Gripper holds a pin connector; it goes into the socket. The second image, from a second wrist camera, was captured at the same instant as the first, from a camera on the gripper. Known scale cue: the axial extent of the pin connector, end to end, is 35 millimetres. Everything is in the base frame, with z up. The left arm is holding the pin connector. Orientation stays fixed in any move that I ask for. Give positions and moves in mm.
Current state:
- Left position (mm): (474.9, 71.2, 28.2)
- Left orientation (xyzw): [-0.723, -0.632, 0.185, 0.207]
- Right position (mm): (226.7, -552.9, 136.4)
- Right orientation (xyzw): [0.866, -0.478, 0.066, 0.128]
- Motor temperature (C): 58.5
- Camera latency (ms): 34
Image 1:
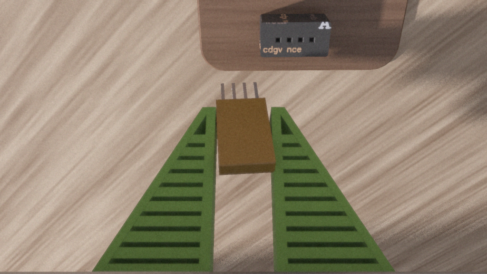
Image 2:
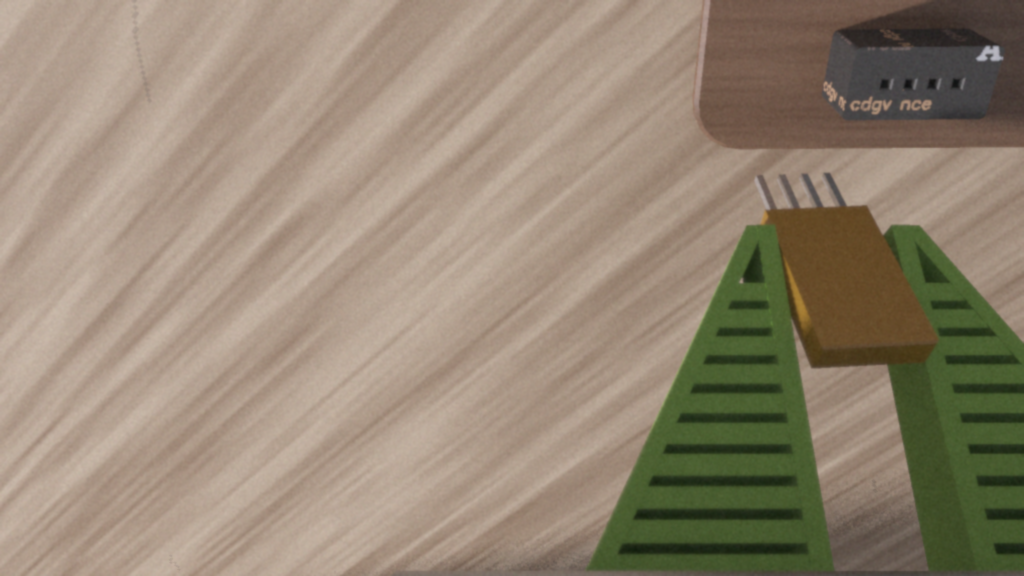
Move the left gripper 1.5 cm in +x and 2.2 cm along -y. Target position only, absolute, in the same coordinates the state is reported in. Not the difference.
(489.9, 49.2, 28.2)
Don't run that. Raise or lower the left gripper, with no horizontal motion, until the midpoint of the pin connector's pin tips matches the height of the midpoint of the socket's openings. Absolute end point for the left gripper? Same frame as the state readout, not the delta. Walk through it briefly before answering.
Now at (474.9, 71.2, 28.2)
Move by (0.0, 0.0, -3.0)
x: 474.9 + 0.0 = 474.9
y: 71.2 + 0.0 = 71.2
z: 28.2 - 3.0 = 25.2
=> (474.9, 71.2, 25.2)
